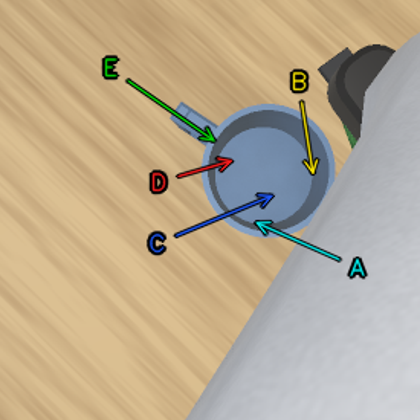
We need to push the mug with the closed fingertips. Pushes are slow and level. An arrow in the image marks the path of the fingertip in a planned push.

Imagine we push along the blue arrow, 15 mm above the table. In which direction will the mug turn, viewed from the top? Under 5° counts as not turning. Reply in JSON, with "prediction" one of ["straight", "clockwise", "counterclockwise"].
{"prediction": "counterclockwise"}
